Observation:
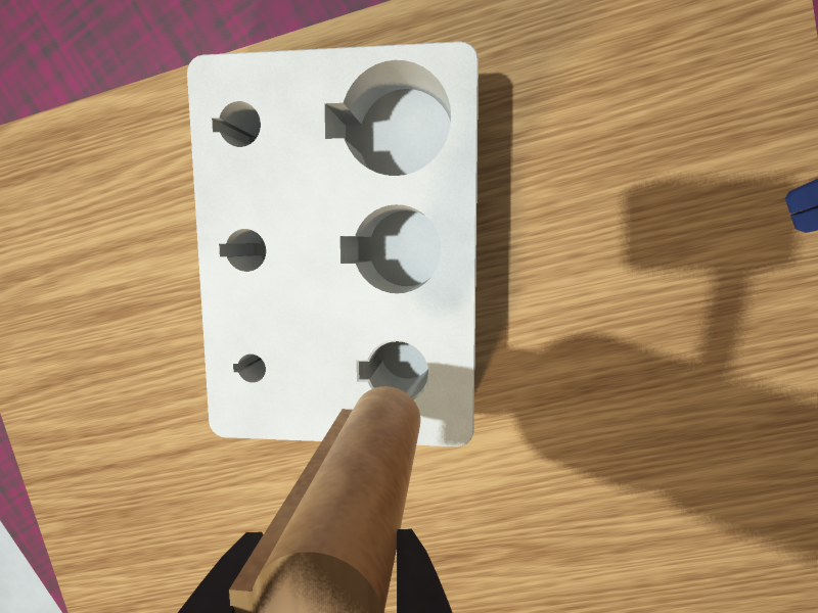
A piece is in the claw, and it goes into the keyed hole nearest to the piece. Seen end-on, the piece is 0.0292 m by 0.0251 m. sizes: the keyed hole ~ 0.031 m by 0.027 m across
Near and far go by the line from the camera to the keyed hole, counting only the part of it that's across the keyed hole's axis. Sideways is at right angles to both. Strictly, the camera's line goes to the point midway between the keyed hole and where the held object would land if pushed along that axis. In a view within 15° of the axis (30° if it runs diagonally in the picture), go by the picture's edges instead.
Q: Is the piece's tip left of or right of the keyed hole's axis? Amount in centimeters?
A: right, 0.40 cm
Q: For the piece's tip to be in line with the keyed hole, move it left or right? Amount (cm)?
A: left, 0.40 cm
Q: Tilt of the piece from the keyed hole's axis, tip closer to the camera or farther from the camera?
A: closer
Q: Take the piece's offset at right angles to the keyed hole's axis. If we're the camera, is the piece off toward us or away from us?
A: away from us
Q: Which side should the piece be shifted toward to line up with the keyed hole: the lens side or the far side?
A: the lens side
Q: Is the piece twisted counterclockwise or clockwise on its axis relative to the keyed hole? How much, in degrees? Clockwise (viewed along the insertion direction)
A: clockwise, 1°
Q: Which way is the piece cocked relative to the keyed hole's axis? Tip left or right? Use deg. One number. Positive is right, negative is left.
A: -1
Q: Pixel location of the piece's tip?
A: x=386, y=419
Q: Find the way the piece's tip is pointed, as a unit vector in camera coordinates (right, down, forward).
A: [0.11, -0.18, 0.98]
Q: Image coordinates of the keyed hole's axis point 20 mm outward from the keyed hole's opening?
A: x=391, y=385
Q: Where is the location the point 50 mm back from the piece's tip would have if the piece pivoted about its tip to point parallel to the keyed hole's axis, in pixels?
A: x=357, y=487
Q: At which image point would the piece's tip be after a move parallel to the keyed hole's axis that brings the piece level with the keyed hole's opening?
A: x=399, y=389
